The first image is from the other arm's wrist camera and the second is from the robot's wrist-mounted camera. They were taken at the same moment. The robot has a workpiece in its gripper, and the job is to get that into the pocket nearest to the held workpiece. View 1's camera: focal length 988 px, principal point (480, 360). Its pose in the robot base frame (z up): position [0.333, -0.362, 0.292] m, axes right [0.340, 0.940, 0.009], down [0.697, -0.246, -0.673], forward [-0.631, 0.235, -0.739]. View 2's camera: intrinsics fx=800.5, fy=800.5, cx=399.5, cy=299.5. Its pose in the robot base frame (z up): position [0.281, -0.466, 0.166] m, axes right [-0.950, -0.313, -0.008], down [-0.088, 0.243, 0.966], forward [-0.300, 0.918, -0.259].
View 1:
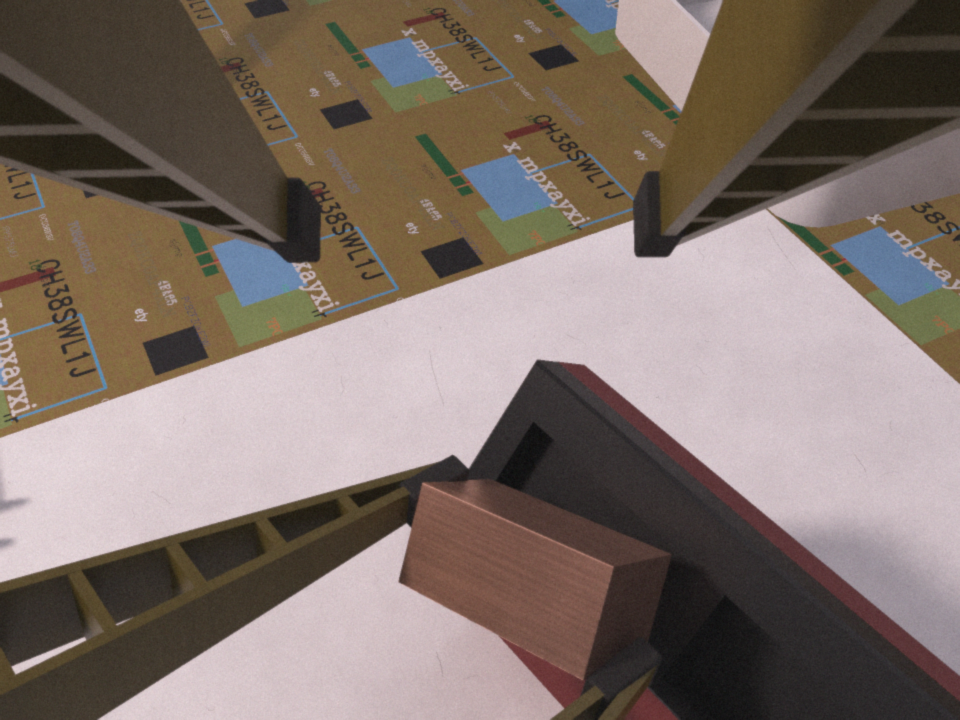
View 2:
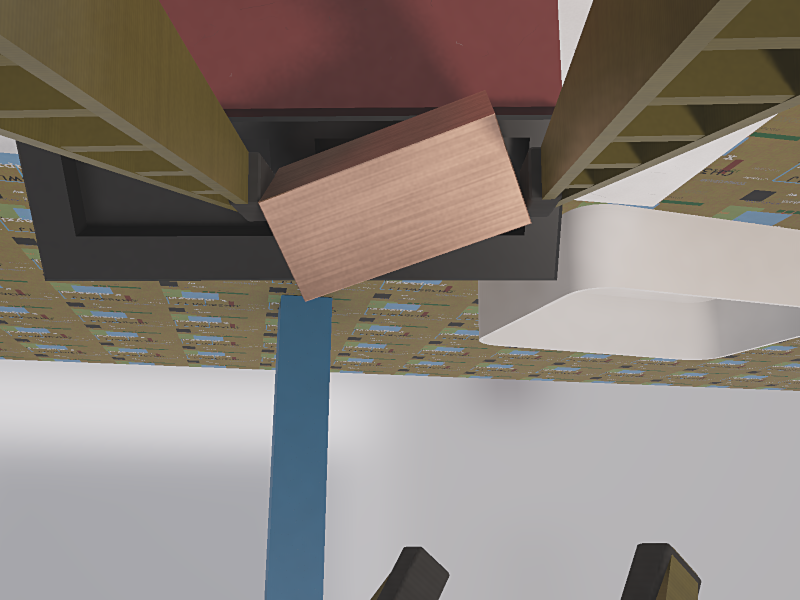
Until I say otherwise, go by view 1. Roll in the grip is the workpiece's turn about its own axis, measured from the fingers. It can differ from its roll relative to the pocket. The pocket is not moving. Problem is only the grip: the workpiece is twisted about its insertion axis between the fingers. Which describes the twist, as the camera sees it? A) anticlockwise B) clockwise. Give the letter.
A
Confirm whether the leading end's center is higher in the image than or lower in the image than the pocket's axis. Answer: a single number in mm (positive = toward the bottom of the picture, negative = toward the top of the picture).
7.6
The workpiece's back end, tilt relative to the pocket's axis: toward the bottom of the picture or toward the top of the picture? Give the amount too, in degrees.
0°
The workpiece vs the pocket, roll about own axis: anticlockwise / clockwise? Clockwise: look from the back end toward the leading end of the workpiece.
anticlockwise
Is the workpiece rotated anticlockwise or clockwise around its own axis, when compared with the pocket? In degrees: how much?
20° anticlockwise
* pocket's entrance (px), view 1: (578, 527)
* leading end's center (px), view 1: (562, 562)
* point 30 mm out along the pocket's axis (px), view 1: (507, 536)
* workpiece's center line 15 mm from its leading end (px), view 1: (527, 569)
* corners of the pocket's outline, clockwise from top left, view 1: (533, 421), (686, 560), (627, 641), (484, 498)
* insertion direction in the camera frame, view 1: [0.59, 0.07, 0.81]
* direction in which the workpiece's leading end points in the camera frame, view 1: [0.59, 0.07, 0.81]
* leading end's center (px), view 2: (398, 177)
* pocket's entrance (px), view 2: (421, 188)
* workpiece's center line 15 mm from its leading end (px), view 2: (396, 196)
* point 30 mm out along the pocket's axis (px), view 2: (421, 228)
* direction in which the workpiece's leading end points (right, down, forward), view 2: [0.03, -0.41, 0.91]
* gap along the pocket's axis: 9.0 mm
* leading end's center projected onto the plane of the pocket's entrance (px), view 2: (399, 167)
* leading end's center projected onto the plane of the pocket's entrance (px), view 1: (582, 558)
